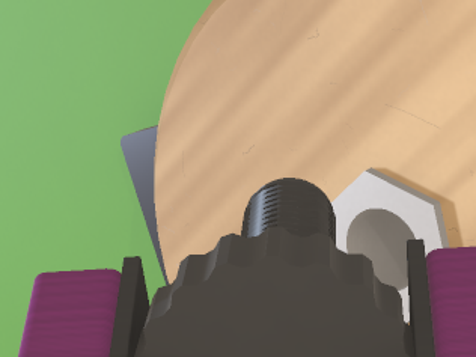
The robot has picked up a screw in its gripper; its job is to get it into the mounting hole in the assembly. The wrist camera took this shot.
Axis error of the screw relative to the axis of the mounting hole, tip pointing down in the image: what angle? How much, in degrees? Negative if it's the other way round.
-19
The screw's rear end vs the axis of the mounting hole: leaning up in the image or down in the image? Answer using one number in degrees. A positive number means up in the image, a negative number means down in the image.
-19
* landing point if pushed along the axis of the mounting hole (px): (395, 170)
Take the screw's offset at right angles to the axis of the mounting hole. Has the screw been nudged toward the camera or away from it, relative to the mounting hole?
Toward it
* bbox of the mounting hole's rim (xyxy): [346, 208, 419, 292]
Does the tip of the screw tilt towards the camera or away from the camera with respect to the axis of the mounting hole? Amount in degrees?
away, 30°
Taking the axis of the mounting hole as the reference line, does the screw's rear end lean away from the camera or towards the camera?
towards
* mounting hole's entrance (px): (382, 250)
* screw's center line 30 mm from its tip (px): (280, 335)
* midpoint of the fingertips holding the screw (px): (280, 308)
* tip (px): (290, 219)
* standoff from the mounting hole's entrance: 21.0 mm
